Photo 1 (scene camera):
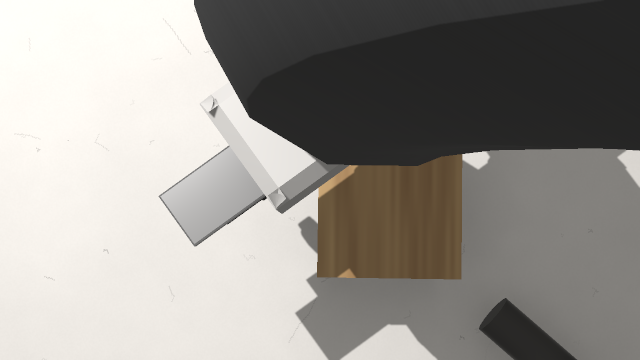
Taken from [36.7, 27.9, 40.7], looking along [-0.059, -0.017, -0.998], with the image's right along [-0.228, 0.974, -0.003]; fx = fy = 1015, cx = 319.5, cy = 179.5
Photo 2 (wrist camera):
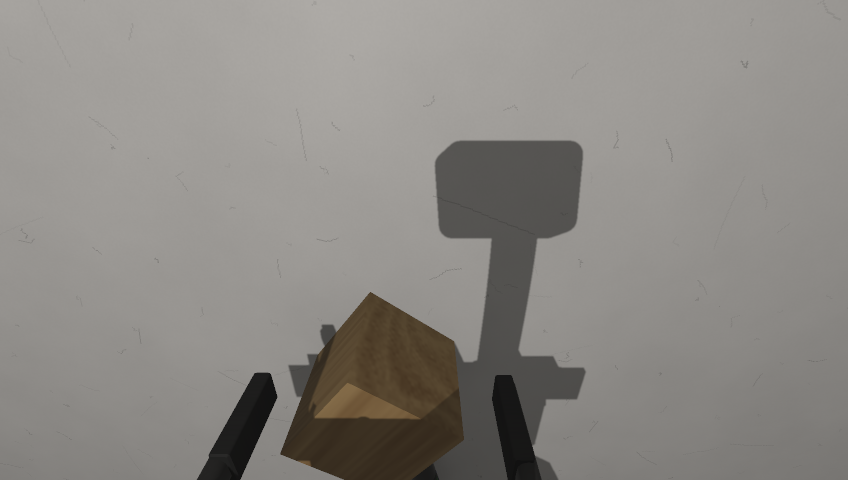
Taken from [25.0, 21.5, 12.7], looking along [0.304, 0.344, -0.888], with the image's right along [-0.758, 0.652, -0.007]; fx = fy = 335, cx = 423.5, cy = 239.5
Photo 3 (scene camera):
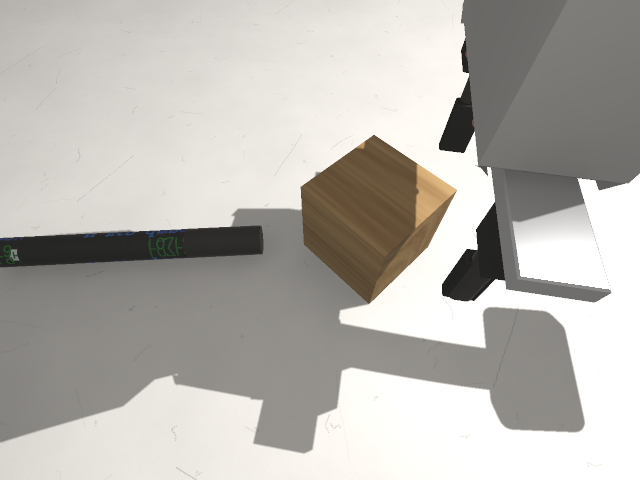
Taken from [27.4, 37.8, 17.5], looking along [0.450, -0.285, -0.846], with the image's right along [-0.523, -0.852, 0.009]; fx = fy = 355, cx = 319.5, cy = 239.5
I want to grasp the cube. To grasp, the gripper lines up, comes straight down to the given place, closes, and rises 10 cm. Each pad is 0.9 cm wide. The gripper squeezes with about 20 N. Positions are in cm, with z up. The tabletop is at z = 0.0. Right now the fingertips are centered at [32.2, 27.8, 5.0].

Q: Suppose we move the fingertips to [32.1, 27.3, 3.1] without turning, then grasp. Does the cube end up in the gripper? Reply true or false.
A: false

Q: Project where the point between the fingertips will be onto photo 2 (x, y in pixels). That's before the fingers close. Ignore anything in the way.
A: [382, 334]
